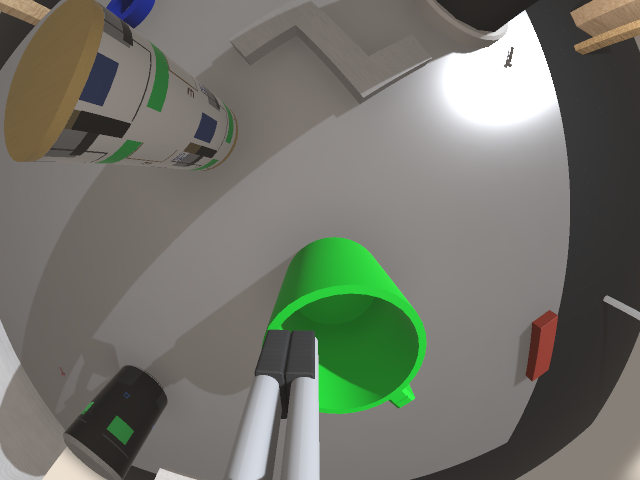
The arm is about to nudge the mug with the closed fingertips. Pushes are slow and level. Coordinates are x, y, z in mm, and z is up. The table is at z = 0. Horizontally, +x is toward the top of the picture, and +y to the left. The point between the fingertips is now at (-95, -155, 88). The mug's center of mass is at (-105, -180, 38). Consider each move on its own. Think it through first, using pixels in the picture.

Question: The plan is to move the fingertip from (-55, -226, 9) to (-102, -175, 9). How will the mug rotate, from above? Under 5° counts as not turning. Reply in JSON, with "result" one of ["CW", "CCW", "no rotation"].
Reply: Center of mass: (343, 315)
Path: (408, 223) to (332, 291)
Looking along the push, its line passes 6 mm right of the center of mass.
Pushing on the right turns it counterclockwise.
Answer: {"result": "CCW"}

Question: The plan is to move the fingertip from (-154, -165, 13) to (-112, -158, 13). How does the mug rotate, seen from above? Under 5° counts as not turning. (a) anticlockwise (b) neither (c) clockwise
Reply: Center of mass: (343, 315)
Path: (318, 355) to (307, 307)
Looking along the push, its line passes 23 mm left of the center of mass.
Pushing on the left turns it clockwise.
Answer: c
